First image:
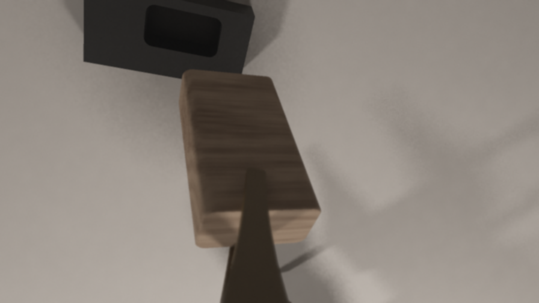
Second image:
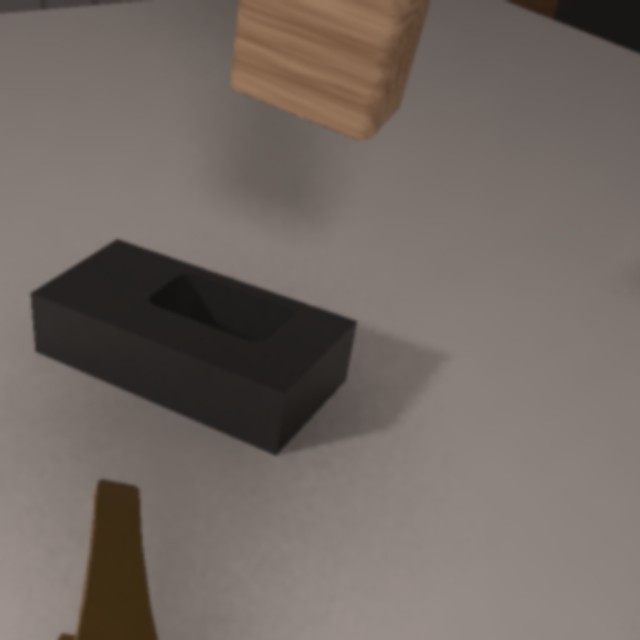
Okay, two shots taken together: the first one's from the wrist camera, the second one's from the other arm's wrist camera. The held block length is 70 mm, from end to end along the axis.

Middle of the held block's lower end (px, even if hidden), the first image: (225, 91)
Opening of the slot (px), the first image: (182, 32)
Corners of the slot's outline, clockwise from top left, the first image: (146, 2), (223, 19), (216, 58), (142, 44)
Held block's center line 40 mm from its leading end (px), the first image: (242, 159)
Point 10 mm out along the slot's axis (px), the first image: (182, 38)
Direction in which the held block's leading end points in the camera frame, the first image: [-0.22, -0.72, 0.65]
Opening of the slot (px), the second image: (220, 305)
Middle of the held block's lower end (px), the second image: (314, 95)
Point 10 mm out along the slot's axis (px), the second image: (222, 276)
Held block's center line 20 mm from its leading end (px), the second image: (330, 15)
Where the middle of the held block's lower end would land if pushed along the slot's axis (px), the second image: (283, 328)
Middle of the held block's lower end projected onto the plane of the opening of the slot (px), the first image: (221, 39)
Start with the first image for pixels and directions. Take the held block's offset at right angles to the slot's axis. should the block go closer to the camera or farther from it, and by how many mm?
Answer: closer to the camera, 3 mm
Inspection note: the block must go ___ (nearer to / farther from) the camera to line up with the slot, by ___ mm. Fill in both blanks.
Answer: Nearer to, 3 mm
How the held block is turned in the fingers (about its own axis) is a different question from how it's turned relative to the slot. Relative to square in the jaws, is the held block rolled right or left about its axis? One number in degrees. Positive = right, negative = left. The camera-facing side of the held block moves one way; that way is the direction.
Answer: -1
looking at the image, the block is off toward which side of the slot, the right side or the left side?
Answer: the right side
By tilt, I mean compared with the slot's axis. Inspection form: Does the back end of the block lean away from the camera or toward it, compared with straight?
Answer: The back end leans 12° away from the camera.
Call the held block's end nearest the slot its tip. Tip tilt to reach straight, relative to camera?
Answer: 12° away from the camera.
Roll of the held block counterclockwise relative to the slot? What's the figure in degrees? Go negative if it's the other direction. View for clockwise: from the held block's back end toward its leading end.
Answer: 1
